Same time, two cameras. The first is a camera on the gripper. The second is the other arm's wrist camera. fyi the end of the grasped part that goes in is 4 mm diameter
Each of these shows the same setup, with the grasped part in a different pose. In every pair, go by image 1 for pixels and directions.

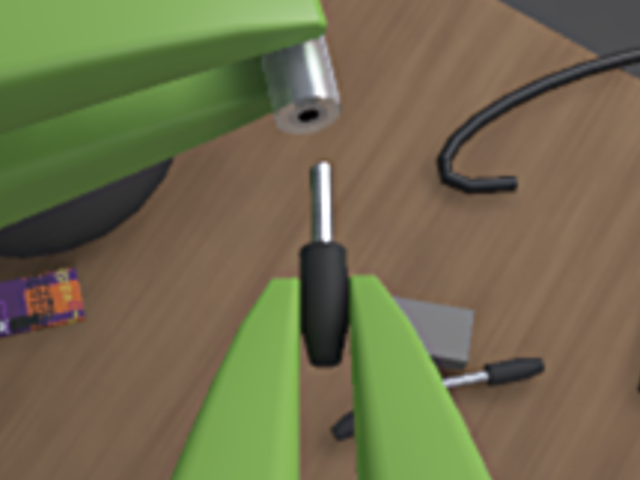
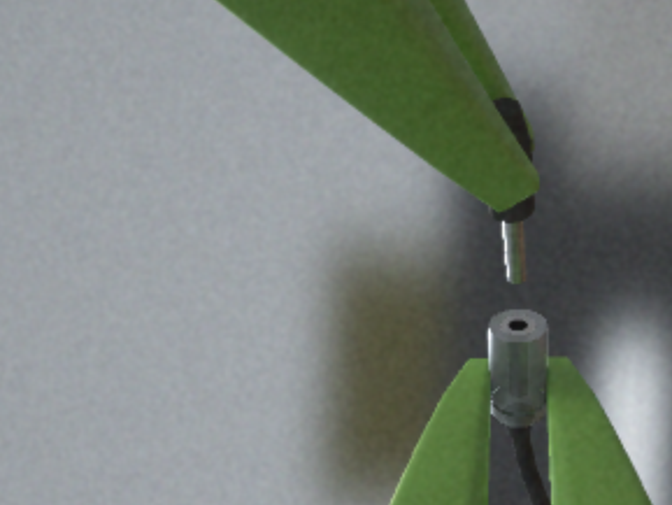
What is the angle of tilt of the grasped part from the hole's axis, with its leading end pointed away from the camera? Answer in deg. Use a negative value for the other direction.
+5
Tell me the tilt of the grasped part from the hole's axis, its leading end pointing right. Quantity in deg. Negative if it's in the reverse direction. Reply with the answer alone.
+10
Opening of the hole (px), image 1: (308, 115)
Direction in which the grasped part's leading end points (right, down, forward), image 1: [-0.01, -0.92, 0.39]
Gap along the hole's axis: 11 mm

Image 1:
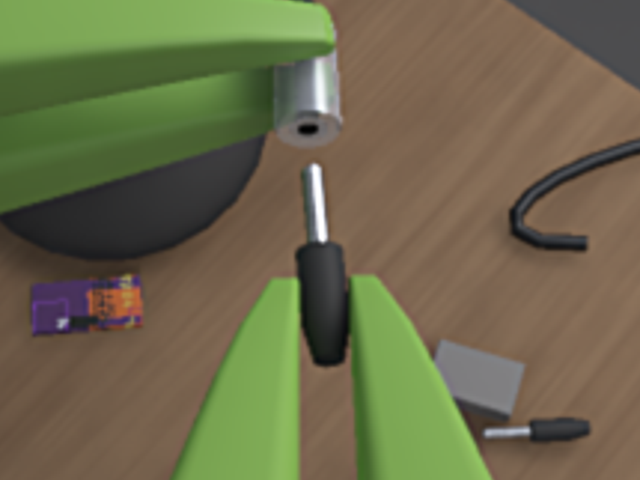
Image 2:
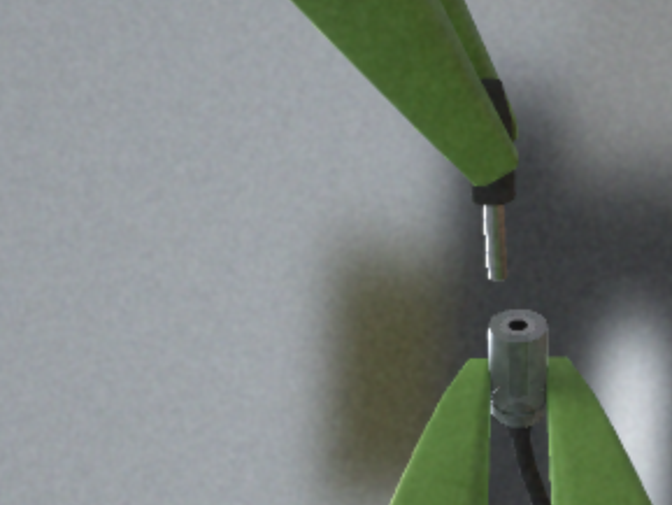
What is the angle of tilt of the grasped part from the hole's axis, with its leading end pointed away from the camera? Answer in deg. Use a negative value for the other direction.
+2
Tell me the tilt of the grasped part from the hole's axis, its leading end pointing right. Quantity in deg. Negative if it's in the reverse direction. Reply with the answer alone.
-2
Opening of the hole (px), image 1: (308, 129)
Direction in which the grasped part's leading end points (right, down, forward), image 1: [-0.07, -0.91, 0.42]
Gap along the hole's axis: 12 mm

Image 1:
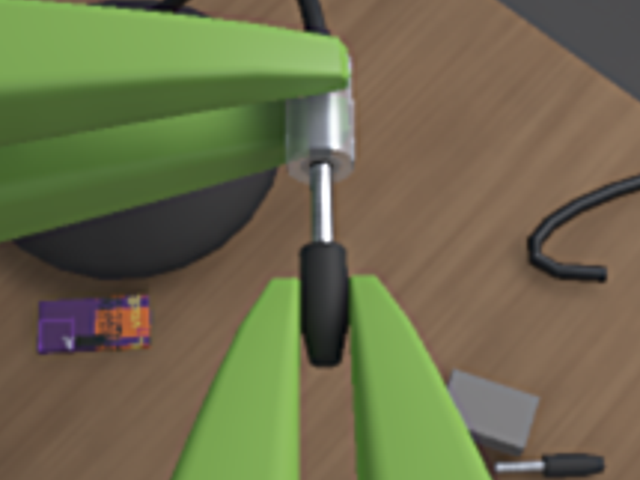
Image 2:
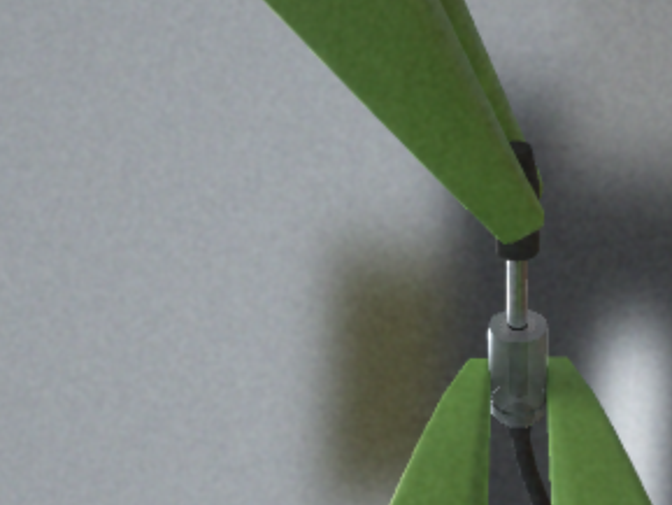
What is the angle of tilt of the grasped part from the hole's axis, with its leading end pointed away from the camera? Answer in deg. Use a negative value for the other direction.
0
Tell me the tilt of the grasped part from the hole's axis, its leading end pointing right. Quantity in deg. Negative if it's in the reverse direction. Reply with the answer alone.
0
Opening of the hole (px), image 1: (320, 166)
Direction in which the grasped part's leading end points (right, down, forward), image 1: [-0.01, -0.92, 0.39]
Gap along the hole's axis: 0 mm

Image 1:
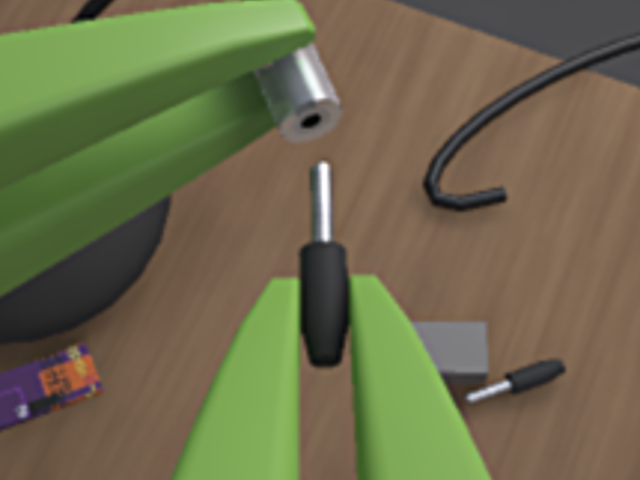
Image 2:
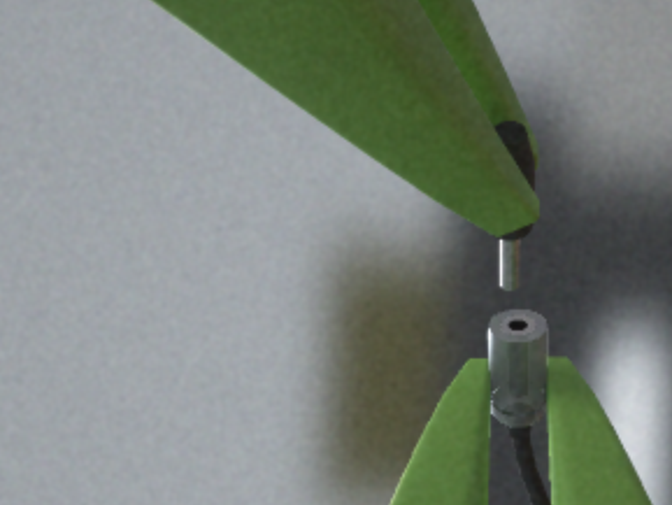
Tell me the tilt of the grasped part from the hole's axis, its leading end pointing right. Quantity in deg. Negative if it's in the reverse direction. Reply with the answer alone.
+19
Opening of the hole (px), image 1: (311, 121)
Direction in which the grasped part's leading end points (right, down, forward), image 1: [-0.01, -0.92, 0.39]
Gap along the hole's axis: 11 mm

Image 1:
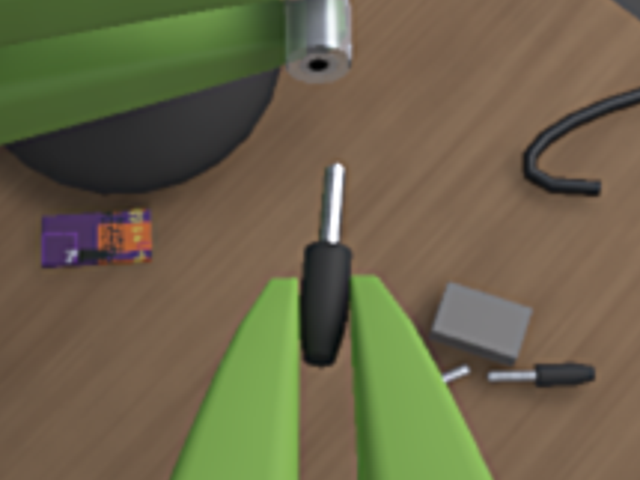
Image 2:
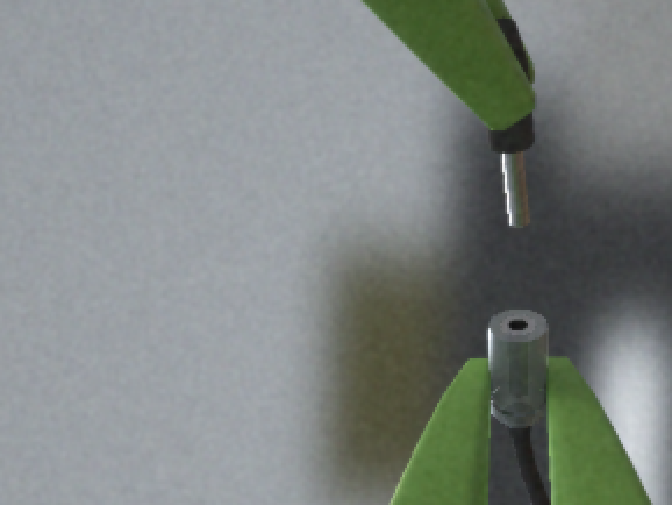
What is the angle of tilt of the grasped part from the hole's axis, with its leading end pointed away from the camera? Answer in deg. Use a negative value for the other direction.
+5
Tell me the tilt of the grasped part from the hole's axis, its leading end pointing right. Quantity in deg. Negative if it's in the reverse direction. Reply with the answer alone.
+5
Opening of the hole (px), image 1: (318, 64)
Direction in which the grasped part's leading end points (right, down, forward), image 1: [0.09, -0.91, 0.41]
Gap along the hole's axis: 22 mm
